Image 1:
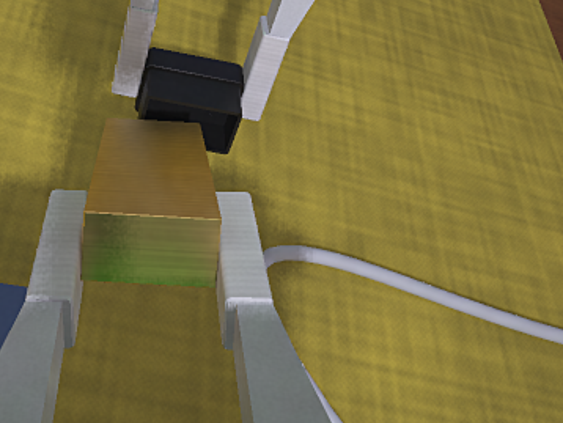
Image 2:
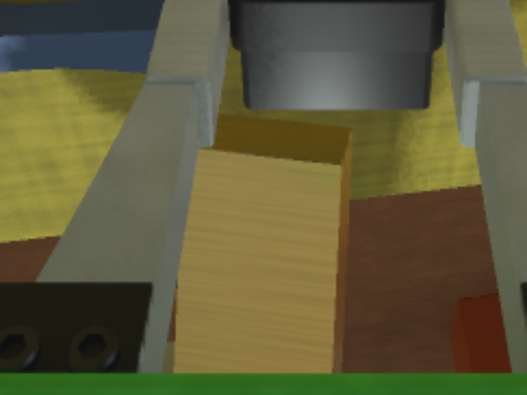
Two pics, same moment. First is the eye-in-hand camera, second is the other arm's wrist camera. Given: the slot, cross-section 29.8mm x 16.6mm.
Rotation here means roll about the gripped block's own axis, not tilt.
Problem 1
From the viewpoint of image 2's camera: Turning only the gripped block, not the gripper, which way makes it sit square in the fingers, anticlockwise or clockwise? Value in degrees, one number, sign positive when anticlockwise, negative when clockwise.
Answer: -2.8

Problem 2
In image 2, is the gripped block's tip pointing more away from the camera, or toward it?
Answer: toward

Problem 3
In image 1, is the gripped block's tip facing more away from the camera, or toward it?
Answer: away

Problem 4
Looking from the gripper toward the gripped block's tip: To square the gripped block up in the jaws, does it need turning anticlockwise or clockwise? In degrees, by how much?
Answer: anticlockwise, 2.8°
